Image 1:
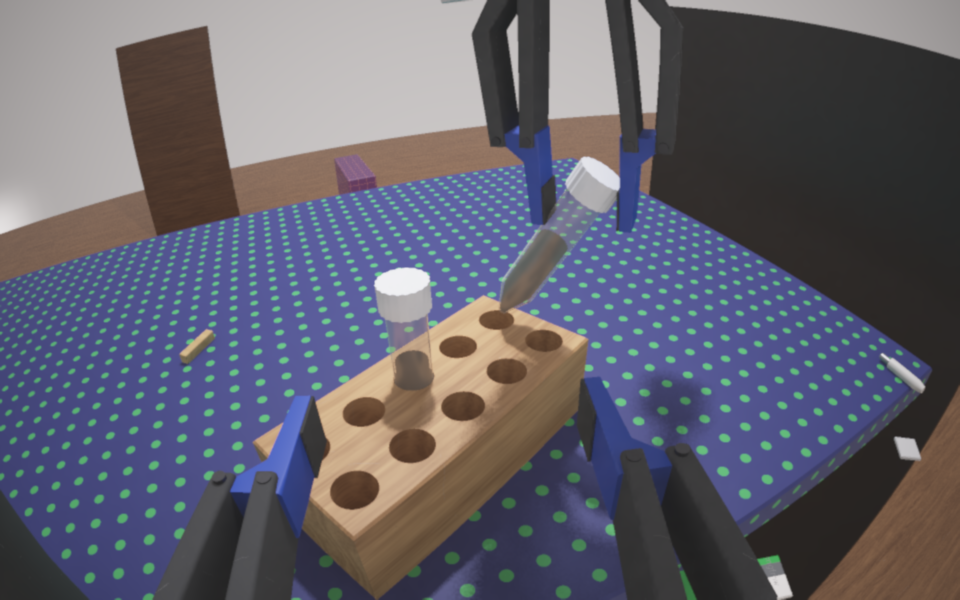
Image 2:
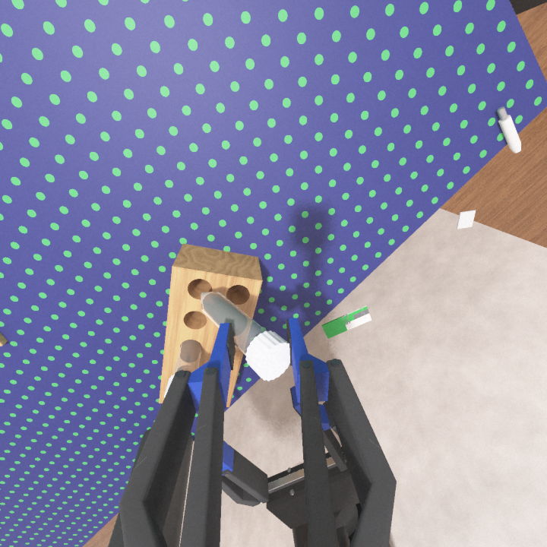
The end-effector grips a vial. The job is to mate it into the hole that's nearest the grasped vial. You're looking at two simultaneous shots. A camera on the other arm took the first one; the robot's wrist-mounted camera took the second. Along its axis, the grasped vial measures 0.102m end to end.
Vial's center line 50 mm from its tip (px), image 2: [232, 321]
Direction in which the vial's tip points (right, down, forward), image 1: [-0.44, 0.65, 0.62]
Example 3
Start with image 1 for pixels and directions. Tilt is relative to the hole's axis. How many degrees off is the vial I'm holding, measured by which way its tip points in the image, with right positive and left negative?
-29°
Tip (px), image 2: [203, 294]
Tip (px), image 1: [502, 310]
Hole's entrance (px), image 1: [496, 319]
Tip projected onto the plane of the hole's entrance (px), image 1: [502, 321]
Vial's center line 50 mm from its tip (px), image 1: [547, 249]
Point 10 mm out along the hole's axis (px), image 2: [198, 295]
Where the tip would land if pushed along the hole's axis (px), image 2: [204, 289]
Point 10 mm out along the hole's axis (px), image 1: [496, 305]
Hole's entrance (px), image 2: [199, 289]
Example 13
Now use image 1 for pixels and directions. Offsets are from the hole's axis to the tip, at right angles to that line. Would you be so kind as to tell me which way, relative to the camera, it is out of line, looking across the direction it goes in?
Toward the camera
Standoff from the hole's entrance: 8.2 mm
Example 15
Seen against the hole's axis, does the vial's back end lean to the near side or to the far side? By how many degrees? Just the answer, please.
Near side, 11°
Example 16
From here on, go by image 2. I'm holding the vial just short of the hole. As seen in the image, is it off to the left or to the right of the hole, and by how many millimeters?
To the right, 4.0 mm
